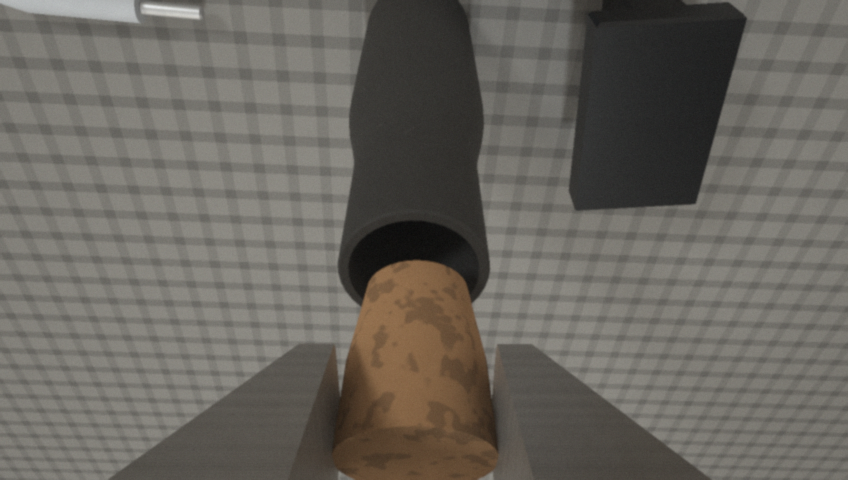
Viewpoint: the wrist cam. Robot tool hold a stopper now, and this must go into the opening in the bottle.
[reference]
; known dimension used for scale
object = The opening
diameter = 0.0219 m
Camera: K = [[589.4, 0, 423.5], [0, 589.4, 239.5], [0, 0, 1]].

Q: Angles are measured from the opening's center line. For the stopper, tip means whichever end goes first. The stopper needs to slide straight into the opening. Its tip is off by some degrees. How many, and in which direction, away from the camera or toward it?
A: 10 degrees, toward the camera.
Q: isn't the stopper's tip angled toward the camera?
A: yes
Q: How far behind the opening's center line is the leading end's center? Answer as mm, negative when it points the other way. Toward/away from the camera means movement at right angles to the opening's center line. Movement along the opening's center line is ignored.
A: 2.2
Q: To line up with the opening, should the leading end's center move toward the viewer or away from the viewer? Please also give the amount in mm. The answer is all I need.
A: Toward, 2.2 mm
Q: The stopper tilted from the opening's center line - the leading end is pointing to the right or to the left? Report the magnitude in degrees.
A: 0°
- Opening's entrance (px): (413, 272)
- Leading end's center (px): (417, 292)
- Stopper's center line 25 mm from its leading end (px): (415, 438)
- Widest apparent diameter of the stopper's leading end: 100 px
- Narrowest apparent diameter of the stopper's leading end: 59 px
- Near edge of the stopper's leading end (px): (417, 260)
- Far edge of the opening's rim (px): (413, 317)
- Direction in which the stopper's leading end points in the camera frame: [0.00, -0.75, 0.66]
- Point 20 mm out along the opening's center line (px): (412, 368)
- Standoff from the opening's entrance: 2.4 mm
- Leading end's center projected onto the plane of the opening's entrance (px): (417, 282)
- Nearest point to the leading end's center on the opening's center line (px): (413, 282)
